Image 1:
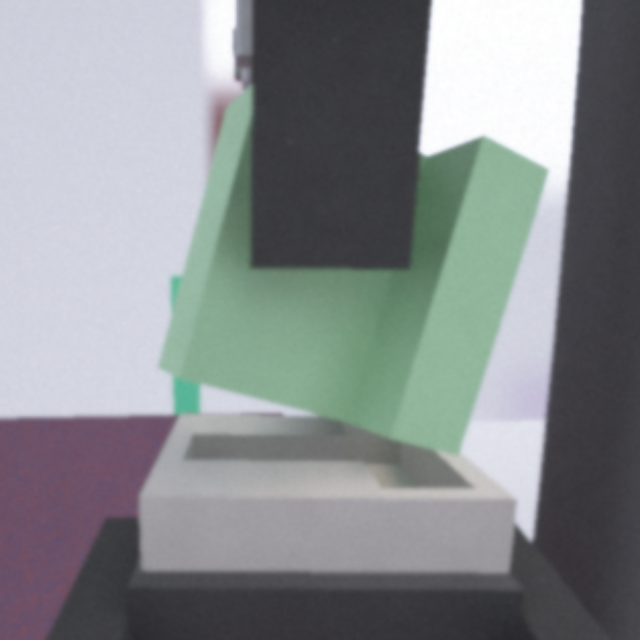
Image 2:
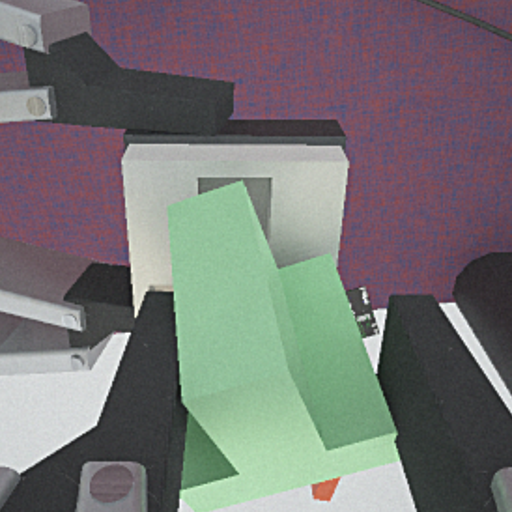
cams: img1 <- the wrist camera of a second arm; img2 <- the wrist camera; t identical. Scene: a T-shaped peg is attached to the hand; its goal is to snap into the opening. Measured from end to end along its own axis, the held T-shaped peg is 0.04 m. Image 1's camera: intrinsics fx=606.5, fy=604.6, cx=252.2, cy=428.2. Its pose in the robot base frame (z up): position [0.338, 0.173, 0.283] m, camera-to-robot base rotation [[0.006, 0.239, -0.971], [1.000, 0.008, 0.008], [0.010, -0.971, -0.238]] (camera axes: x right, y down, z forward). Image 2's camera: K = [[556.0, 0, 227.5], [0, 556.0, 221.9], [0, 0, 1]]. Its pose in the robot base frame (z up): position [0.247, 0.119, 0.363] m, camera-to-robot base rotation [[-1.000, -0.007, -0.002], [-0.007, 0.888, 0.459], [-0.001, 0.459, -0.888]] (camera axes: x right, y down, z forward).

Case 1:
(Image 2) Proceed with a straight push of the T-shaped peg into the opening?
Not yet. Swing the T-shaped peg's back end 7° to the left and 16° nearer to the camera, pivoting on its leading end. Roll it 19° clockwise, as seen from its back end. Shift the T-shaped peg 4.3 mm further from the camera. Then slide it straight in.
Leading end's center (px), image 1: (284, 403)
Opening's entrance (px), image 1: (310, 447)
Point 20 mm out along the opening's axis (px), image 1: (314, 319)
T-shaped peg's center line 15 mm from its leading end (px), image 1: (311, 309)
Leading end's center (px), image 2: (235, 258)
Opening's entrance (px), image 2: (233, 258)
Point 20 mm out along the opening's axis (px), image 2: (234, 313)
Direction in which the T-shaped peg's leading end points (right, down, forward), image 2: [-0.13, -0.67, 0.73]
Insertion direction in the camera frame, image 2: [0.00, -0.46, 0.89]
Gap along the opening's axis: 6.9 mm
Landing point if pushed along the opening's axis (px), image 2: (234, 241)
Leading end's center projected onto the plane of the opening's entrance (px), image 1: (283, 446)
